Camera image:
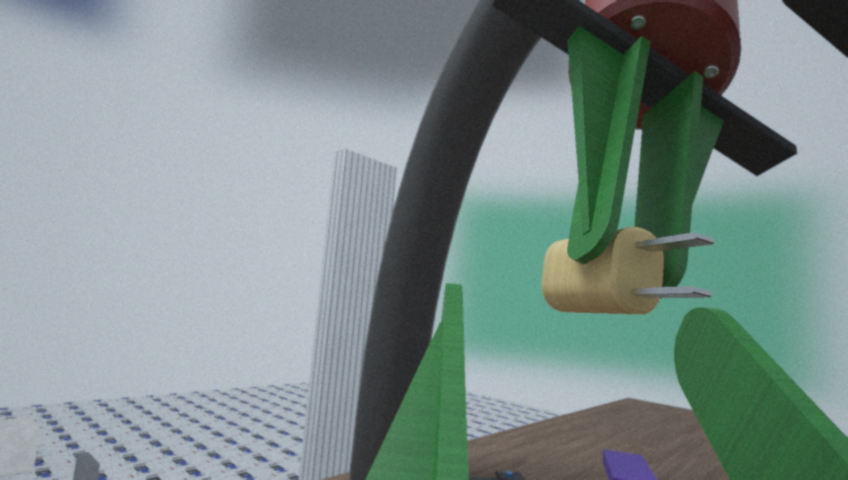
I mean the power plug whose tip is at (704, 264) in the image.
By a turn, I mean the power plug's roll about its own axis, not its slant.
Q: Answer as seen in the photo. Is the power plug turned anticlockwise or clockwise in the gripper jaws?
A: anticlockwise
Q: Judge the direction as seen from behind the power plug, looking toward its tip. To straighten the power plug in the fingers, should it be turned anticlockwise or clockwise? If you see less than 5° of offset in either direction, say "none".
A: anticlockwise
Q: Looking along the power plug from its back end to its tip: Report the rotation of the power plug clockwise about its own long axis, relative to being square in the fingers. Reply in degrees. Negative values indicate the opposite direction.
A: 17
